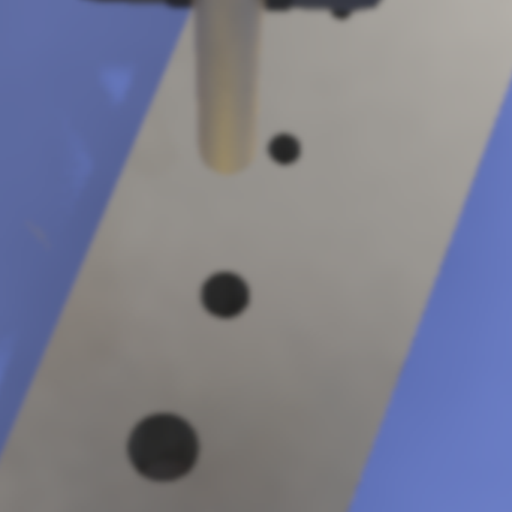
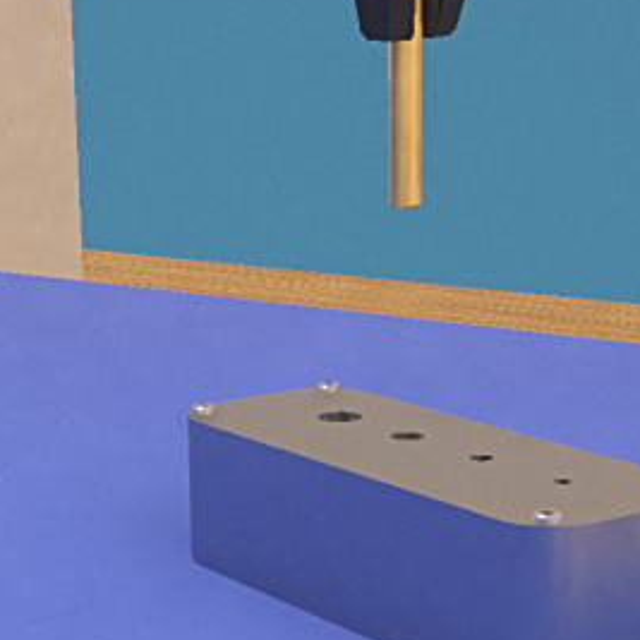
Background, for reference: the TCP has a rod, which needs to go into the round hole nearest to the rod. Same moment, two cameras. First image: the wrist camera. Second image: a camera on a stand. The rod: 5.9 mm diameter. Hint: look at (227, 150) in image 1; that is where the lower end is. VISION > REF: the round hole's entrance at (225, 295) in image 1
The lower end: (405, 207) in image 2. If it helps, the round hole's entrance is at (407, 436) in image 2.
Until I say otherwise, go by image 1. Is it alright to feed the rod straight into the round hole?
Yes. It's lined up and straight, so guide it straight in.
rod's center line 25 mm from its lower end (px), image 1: (228, 27)
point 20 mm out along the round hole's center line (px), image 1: (225, 236)
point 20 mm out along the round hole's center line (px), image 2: (407, 333)
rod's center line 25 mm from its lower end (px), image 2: (405, 70)
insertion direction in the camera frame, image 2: [0.03, 0.97, 0.24]
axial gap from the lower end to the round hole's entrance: 44 mm
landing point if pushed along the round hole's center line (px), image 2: (406, 436)
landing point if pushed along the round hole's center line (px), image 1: (226, 296)
